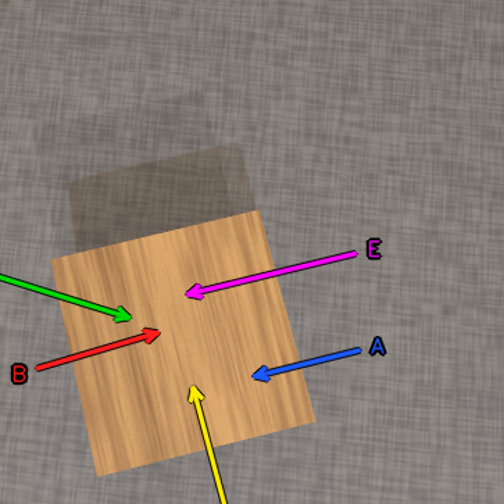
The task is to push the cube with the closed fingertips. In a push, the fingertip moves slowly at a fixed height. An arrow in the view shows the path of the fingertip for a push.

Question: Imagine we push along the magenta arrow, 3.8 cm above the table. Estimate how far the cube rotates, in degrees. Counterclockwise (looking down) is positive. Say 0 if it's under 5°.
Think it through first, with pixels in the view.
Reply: The push goes from (354, 253) to (188, 294).
In the view, it goes mostly left.
The center of mass is at (181, 345).
The push's line passes above the center of mass.
Pushing left, above the center of mass, turns it counterclockwise.
Answer: 21
